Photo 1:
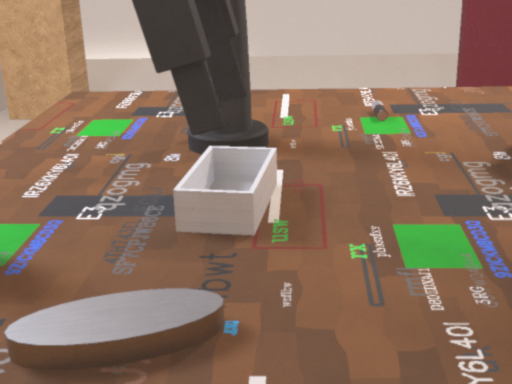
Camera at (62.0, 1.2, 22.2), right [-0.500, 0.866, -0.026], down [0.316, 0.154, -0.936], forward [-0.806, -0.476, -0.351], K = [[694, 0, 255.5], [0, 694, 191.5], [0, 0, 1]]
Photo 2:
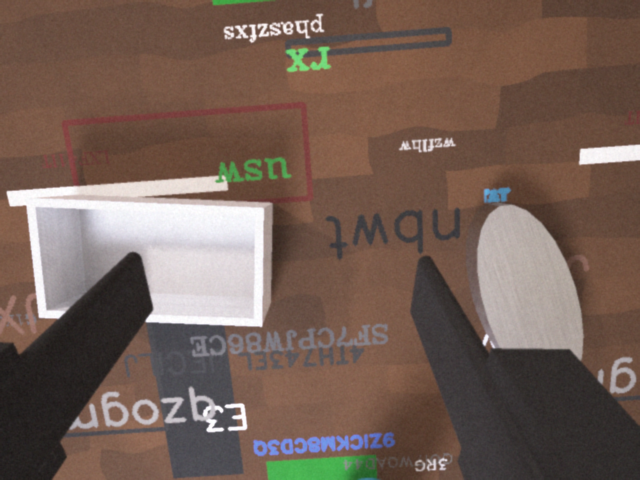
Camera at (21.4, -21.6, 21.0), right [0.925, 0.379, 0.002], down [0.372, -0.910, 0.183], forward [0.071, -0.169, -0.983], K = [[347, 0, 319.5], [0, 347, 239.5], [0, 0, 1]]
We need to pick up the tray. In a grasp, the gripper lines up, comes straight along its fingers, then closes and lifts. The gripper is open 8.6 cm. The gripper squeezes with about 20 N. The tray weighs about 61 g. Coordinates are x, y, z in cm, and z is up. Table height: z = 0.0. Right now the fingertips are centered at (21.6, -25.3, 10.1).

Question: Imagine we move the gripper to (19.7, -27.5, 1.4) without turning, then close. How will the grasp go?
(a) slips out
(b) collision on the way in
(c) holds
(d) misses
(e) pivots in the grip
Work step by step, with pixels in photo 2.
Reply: Open fingertips: (178, 259) and (327, 261)
Their height above the table: 1.4 cm
Way in: clear.
The fingers overlap it by 2.4 cm from their tips.
Width at the pads: 0.4 cm
Once gripped, the pads press on it head-on.
Weight: about 61 g
Center of mass: (166, 254)
The pads can hold that.
Answer: c
